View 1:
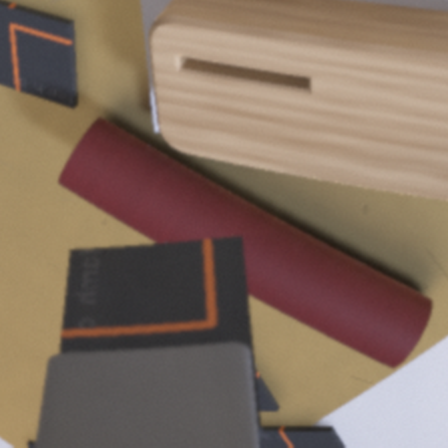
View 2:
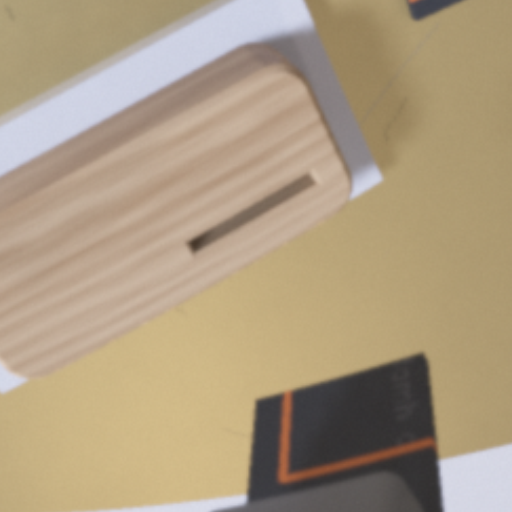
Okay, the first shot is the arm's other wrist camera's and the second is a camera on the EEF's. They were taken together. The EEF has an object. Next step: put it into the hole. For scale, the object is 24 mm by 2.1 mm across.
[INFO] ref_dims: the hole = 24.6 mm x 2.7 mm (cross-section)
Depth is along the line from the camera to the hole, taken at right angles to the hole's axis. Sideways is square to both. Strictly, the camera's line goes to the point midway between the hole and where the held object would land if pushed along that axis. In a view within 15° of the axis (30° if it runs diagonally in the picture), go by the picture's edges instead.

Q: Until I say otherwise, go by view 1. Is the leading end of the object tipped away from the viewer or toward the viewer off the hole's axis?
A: away
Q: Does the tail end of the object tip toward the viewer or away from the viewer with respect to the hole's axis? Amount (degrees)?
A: toward, 11°
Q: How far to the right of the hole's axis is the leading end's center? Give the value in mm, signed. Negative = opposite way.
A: 2.9
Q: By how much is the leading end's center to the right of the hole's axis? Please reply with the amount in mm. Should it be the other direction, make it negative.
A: 2.9
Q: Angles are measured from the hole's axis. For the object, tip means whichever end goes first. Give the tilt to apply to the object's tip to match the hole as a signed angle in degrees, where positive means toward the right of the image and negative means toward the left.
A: +22°
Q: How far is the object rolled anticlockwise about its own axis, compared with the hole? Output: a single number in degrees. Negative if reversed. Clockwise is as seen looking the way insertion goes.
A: 2
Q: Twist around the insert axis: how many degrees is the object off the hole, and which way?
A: 2°, counterclockwise
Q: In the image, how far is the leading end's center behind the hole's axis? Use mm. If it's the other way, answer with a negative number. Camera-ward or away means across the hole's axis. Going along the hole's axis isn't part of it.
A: -2.9
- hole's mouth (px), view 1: [241, 74]
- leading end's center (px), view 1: [156, 247]
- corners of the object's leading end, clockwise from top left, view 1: [69, 247], [242, 234], [243, 244], [72, 257]
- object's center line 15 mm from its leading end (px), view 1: [156, 330]
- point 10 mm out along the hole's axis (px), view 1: [221, 106]
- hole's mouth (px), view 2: [254, 213]
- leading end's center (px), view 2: [340, 381]
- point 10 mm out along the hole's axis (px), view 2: [273, 240]
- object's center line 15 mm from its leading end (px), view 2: [340, 468]
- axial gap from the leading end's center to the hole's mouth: 45.2 mm
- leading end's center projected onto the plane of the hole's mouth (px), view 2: [237, 230]
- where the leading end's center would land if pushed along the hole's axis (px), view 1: [262, 72]
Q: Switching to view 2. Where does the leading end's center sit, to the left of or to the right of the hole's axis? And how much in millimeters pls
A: left, 4.0 mm
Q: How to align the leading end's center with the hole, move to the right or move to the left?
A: right
